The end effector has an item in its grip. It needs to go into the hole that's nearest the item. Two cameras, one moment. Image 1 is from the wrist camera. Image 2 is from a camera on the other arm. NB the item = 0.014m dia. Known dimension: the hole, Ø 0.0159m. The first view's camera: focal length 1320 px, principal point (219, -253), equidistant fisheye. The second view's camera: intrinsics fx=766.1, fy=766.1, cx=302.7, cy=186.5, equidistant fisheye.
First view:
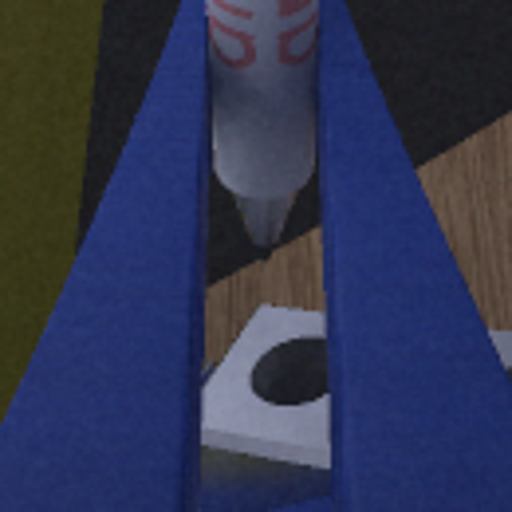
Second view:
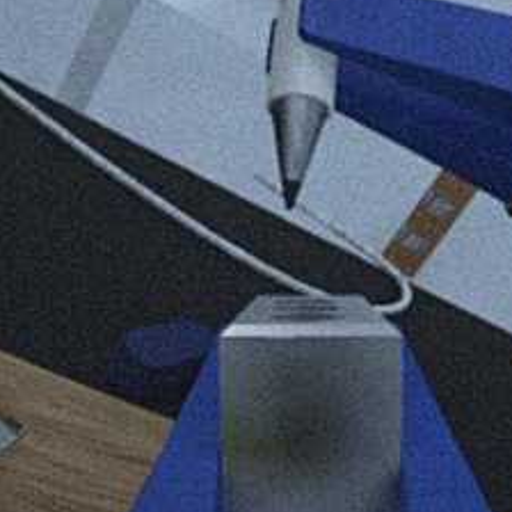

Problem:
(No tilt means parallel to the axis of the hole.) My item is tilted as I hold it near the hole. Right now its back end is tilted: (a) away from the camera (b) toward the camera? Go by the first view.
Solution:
b
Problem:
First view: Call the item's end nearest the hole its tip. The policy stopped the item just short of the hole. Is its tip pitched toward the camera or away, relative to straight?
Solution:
Its tip is pitched away from the camera.
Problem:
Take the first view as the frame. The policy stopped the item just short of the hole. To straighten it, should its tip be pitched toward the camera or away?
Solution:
Its tip should be pitched toward the camera.
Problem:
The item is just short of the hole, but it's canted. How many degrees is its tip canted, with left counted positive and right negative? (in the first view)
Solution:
+11°
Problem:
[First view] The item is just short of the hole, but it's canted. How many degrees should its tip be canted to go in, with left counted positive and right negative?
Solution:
-11°
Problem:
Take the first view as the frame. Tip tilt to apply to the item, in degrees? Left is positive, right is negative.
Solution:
-11°
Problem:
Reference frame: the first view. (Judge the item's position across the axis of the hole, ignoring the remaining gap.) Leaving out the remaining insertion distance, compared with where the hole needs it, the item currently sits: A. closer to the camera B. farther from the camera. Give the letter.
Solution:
B
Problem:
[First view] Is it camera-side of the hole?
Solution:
No.
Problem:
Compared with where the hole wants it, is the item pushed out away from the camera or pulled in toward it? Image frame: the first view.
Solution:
Pushed out
